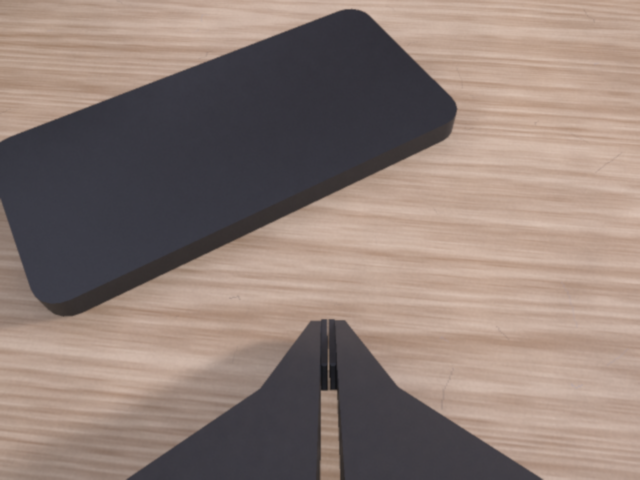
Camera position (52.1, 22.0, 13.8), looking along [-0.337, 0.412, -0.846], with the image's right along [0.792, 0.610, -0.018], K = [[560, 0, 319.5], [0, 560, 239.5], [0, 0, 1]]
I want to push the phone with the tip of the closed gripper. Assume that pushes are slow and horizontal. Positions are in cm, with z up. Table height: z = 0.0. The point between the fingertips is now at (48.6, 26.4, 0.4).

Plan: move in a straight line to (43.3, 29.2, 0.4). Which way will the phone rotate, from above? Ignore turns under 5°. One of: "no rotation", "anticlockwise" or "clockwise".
no rotation

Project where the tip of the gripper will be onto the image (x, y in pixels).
(244, 165)

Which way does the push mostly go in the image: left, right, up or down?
up

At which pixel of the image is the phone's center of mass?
(230, 138)

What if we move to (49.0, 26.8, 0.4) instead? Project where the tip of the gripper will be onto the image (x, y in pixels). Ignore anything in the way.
(347, 327)

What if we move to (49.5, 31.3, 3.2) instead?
(478, 156)

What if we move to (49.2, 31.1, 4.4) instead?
(472, 124)

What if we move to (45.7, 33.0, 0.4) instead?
(378, 128)
